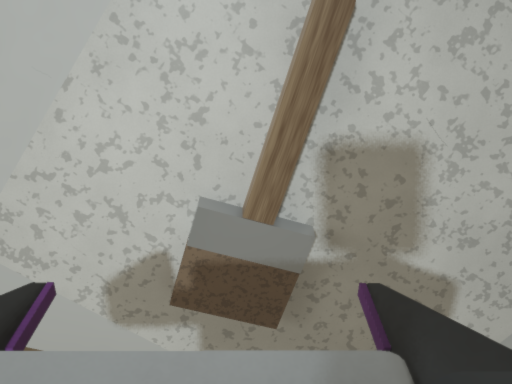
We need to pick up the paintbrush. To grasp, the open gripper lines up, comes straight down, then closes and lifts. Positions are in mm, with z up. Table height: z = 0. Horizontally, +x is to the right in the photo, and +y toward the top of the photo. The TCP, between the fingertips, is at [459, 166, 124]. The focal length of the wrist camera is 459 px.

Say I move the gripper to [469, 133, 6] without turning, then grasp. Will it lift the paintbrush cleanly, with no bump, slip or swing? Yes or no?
Yes
